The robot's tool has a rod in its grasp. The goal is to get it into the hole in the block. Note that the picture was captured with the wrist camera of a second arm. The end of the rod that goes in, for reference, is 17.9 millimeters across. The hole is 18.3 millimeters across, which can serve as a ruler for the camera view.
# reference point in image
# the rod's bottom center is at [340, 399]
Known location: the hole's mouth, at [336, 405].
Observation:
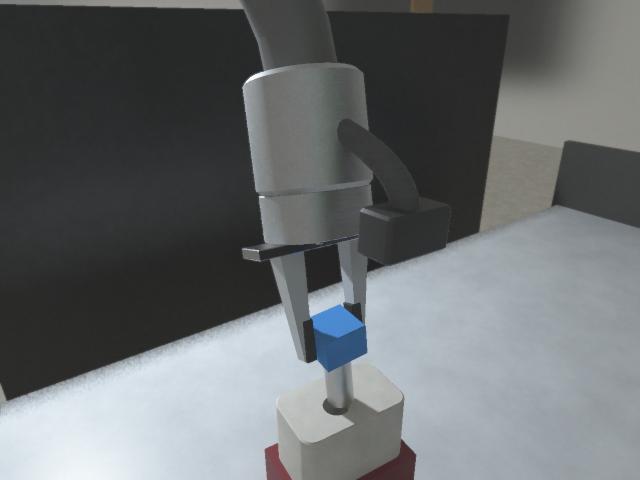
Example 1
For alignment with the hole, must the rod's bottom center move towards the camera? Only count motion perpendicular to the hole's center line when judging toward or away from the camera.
yes
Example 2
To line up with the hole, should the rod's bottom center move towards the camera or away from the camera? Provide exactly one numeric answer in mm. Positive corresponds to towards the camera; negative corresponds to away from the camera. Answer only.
3
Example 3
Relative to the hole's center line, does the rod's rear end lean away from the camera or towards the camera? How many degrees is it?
towards, 4°
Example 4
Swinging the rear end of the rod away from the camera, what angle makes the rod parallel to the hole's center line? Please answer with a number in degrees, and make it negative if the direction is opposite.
4
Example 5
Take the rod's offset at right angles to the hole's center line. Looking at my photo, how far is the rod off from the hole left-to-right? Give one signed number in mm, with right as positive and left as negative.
+3 mm
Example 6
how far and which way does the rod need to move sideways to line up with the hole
3 mm left
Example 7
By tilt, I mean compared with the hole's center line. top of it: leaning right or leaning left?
left
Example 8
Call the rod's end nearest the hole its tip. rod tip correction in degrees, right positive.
-5
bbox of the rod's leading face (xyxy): [330, 391, 351, 407]
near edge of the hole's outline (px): [336, 415]
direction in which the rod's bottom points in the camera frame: [0.09, 0.88, 0.46]
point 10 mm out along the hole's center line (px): [336, 393]
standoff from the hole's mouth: 2 mm
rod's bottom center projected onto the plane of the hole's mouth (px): [340, 401]
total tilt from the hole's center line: 6°
